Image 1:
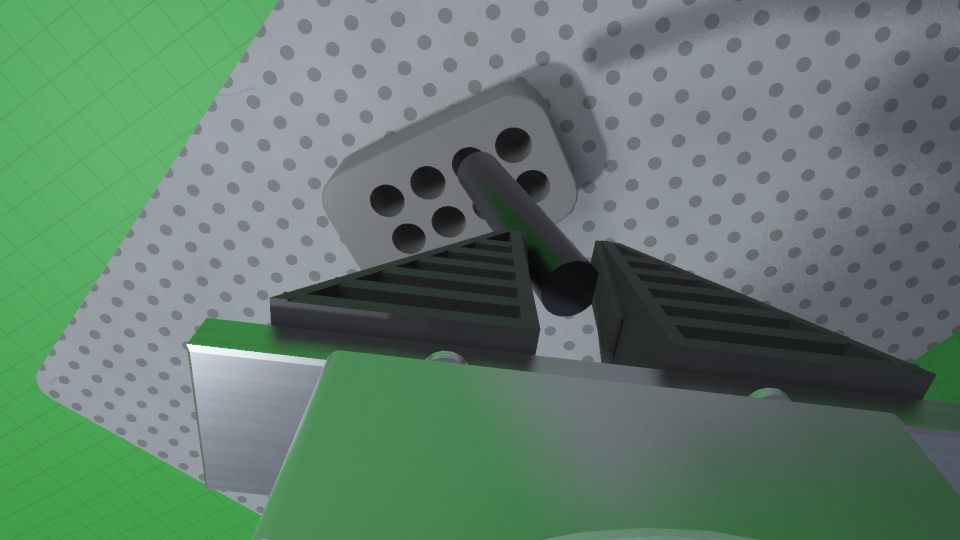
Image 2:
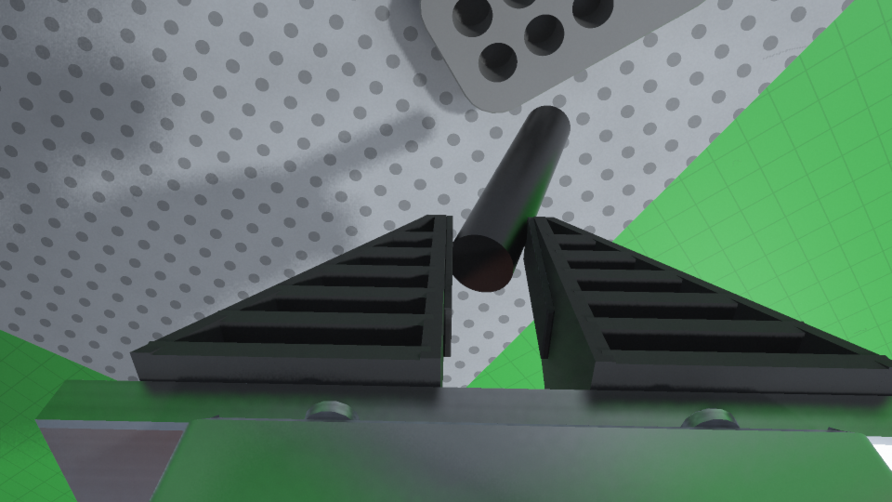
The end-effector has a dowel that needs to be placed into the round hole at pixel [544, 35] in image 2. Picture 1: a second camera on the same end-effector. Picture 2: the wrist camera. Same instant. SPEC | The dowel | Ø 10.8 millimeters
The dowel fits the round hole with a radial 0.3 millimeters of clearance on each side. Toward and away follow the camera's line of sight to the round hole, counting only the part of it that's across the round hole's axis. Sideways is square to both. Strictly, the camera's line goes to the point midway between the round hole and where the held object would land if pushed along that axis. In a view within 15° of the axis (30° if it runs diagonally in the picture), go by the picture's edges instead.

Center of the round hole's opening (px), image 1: (469, 164)
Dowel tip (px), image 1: (478, 172)
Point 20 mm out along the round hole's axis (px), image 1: (466, 187)
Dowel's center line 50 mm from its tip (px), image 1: (551, 263)
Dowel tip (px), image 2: (547, 127)
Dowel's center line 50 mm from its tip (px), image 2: (494, 233)
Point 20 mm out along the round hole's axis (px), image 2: (553, 52)
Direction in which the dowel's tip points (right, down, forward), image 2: [0.31, -0.53, 0.79]
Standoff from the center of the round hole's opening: 40.7 mm
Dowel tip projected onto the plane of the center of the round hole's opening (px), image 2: (529, 78)
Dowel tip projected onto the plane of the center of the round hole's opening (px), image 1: (484, 127)

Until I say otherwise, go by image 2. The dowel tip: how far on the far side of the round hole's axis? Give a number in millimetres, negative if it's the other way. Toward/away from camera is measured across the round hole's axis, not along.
+9.3

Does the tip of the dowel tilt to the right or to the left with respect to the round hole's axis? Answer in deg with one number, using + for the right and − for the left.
+16

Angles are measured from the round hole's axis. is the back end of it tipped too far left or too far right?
left
